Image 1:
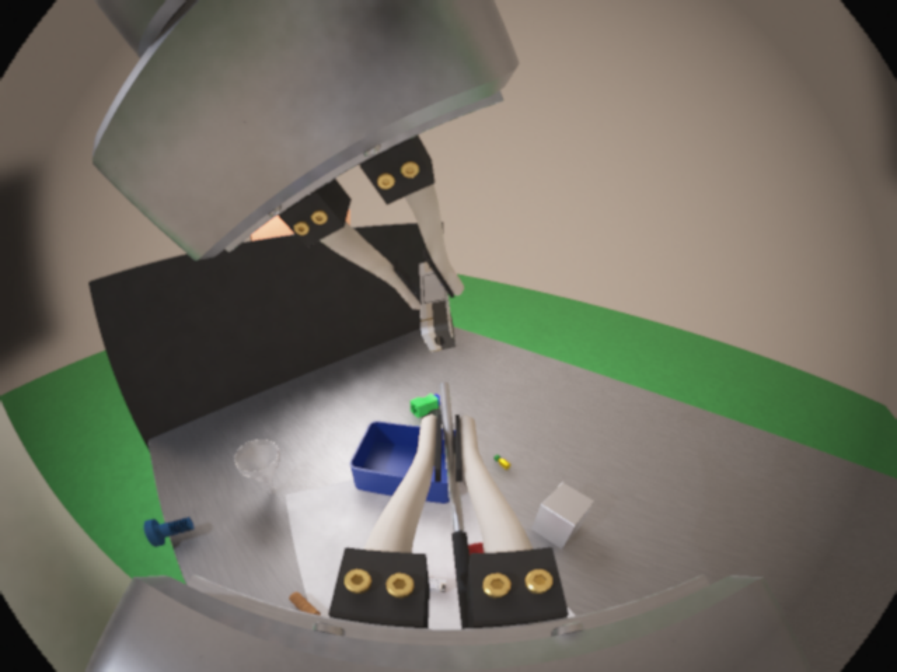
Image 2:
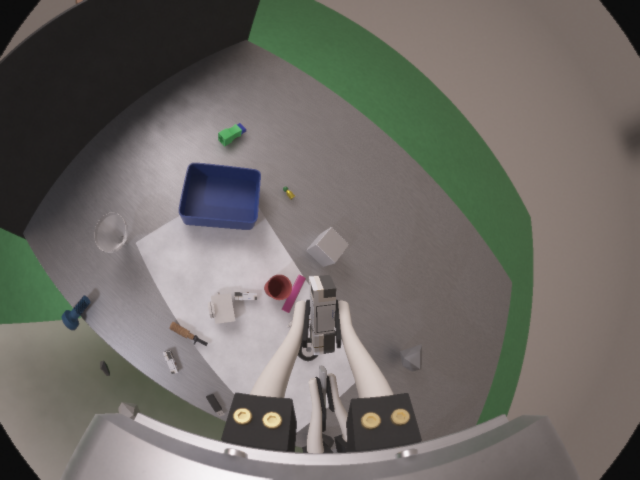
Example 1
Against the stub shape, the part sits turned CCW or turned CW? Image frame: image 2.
CW
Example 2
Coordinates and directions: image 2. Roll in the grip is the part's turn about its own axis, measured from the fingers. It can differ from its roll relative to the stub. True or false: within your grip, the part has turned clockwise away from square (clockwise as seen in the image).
False
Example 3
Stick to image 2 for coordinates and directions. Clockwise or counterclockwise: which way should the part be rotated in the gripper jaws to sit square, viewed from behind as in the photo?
Clockwise
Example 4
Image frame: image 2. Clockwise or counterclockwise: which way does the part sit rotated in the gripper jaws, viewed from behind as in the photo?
Counterclockwise
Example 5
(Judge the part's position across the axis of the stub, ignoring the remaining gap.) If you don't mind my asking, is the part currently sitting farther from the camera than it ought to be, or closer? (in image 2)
farther
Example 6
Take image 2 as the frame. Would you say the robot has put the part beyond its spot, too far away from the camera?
Yes
